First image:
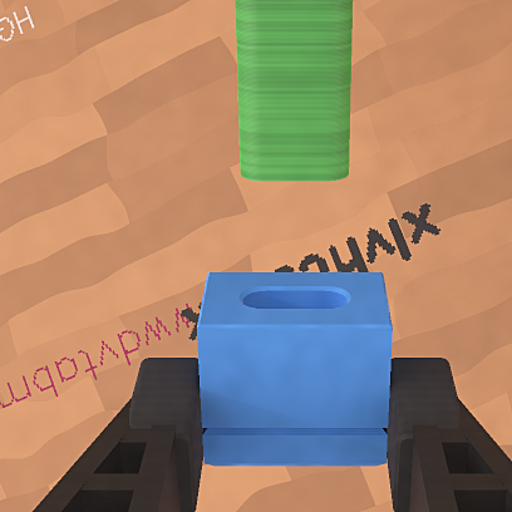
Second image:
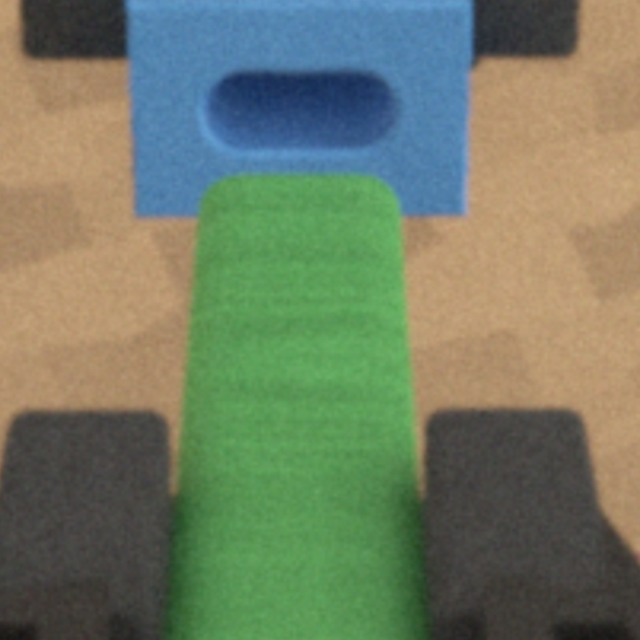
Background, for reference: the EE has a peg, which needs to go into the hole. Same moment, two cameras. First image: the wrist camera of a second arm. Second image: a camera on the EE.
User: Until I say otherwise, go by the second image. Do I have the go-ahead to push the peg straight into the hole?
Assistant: Yes. It's lined up and straight, so slide it straight in.
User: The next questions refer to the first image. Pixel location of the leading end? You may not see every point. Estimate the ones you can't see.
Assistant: (294, 173)
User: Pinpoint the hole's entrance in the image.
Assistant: (294, 297)
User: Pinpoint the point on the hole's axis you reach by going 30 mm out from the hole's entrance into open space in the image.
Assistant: (294, 94)
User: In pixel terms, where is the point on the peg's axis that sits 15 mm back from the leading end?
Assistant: (294, 64)
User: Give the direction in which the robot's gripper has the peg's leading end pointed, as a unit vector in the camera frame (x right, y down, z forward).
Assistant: [0.00, 0.88, 0.48]
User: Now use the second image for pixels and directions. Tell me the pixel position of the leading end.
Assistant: (299, 213)
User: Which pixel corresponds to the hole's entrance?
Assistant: (299, 113)
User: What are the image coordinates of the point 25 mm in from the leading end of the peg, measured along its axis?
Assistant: (298, 373)
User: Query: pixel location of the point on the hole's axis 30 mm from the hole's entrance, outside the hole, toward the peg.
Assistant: (298, 279)
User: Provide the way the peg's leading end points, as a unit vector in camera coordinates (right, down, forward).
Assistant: [0.00, -0.48, 0.88]
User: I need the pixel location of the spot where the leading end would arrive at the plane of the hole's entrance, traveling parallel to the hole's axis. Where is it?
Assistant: (299, 113)
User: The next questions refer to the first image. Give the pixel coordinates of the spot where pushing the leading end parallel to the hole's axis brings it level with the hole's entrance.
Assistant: (294, 297)
